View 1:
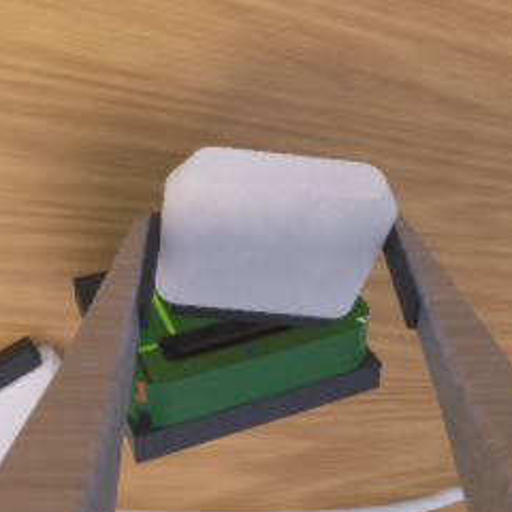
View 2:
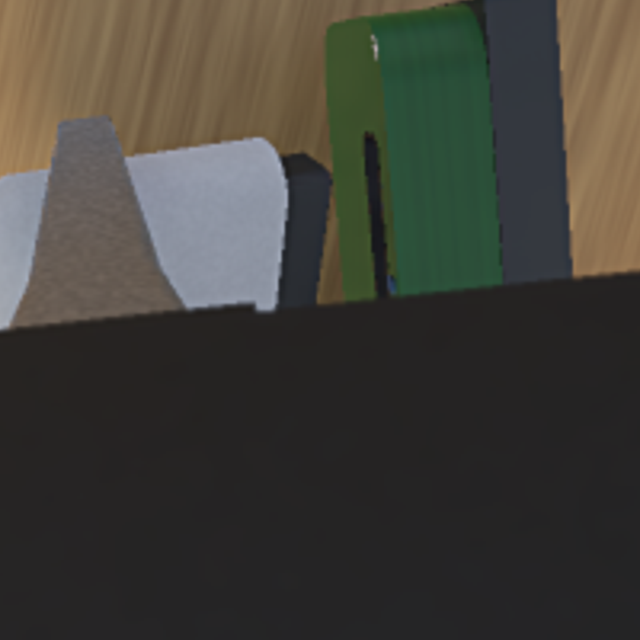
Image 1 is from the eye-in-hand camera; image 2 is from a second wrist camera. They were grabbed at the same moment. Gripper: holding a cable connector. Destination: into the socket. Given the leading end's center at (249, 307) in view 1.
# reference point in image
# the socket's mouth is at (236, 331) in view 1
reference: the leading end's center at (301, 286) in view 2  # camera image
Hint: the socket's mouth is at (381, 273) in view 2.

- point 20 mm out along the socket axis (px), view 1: (236, 254)
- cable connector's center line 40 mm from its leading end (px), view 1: (287, 179)
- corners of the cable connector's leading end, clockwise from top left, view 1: (170, 285), (327, 299), (329, 329), (168, 315)
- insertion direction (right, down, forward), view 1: [0.01, 0.88, 0.48]
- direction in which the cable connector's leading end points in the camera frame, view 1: [-0.13, 0.64, 0.76]
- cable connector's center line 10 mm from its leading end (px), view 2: (225, 301)
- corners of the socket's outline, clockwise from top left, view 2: (363, 135), (376, 138), (399, 415), (385, 398)
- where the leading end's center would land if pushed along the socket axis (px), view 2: (391, 277)
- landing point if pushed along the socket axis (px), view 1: (249, 346)
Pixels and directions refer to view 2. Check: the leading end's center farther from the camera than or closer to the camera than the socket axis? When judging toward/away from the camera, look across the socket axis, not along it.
closer
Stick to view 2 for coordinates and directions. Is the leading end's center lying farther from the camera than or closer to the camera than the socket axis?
closer
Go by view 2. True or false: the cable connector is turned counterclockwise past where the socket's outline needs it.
False
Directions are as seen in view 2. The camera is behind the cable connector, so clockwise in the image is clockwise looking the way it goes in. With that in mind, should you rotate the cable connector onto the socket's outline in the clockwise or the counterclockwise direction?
Rotate it in the counterclockwise direction.
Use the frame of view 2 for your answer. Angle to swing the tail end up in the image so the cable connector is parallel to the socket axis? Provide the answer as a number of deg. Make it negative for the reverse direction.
4
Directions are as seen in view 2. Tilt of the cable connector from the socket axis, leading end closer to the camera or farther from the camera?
farther
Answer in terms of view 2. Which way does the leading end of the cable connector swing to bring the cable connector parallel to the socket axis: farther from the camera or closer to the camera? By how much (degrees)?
closer, 22 degrees
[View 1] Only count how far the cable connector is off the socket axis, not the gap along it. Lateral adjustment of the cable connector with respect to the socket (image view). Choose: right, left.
Left
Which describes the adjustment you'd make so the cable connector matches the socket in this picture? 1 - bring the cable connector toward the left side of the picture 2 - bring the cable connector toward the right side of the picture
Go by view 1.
1
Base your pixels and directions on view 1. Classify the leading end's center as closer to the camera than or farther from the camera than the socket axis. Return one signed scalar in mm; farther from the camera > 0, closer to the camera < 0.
-5.0
